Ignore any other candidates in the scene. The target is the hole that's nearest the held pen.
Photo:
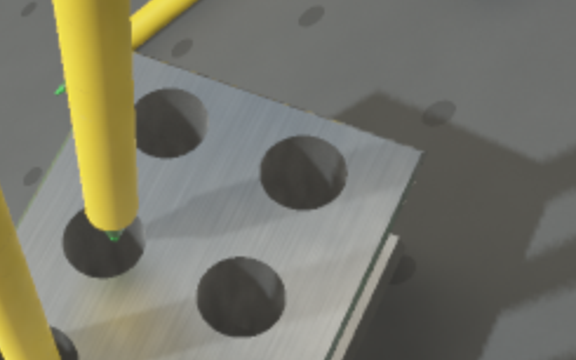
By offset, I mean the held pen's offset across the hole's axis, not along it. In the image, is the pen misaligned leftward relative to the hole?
No
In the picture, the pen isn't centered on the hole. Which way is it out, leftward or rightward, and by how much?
Rightward, 2.1 mm
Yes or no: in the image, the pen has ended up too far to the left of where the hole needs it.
No
